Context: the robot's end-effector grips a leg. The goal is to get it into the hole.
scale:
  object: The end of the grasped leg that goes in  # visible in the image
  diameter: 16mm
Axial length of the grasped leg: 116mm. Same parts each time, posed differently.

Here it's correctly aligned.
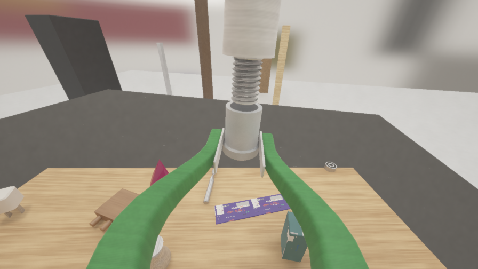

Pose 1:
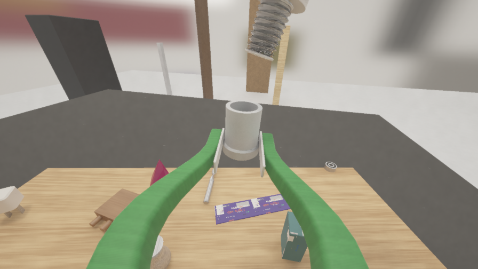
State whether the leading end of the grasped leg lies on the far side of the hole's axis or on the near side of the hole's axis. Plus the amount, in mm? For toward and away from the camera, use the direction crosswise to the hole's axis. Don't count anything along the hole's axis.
far side, 2.2 mm

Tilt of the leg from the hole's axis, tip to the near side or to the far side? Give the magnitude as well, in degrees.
near side, 4 degrees

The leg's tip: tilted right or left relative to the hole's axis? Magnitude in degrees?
left, 14 degrees

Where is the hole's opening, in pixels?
[244, 106]

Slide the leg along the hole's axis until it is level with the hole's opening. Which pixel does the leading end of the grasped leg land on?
[253, 105]

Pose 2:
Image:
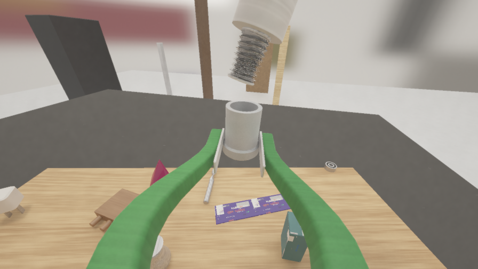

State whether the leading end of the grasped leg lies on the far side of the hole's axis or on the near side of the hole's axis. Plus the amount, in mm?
far side, 0.1 mm

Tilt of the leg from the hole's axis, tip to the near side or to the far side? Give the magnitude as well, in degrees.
near side, 7 degrees

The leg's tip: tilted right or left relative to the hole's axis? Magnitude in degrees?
left, 16 degrees

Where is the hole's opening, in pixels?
[244, 106]

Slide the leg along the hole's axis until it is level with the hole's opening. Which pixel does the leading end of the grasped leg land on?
[238, 105]

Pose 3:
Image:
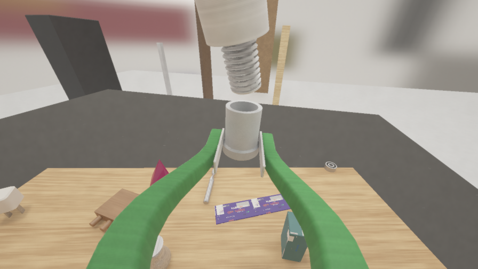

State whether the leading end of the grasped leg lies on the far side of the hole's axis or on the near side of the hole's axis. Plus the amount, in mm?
near side, 7.2 mm

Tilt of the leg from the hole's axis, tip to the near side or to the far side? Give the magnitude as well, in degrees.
far side, 15 degrees

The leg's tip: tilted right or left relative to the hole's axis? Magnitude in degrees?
right, 14 degrees

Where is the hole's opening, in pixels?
[244, 106]

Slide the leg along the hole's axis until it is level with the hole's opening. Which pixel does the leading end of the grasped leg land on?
[244, 110]

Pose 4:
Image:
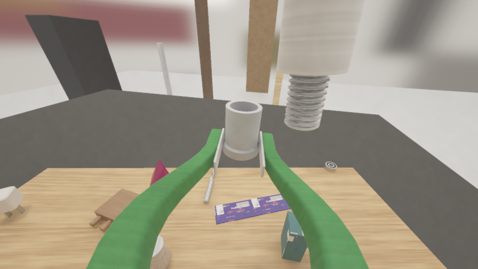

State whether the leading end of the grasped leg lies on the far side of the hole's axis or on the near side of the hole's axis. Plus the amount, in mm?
near side, 16.1 mm

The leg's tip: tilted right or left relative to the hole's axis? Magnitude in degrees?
right, 6 degrees

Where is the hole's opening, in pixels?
[244, 106]

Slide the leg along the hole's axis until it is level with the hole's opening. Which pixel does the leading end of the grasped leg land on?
[300, 126]
